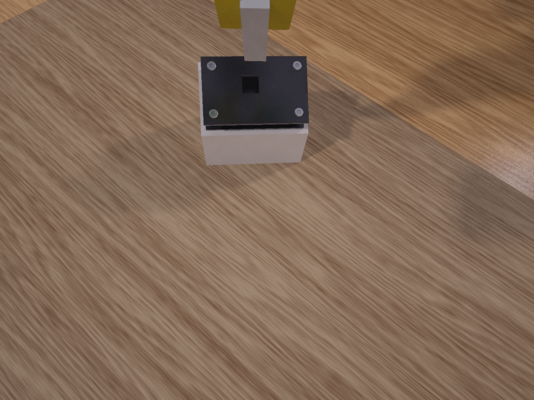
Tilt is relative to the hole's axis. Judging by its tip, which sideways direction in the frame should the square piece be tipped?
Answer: Left

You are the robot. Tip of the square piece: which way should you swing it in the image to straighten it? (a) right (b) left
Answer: b

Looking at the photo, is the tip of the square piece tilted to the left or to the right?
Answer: To the right.
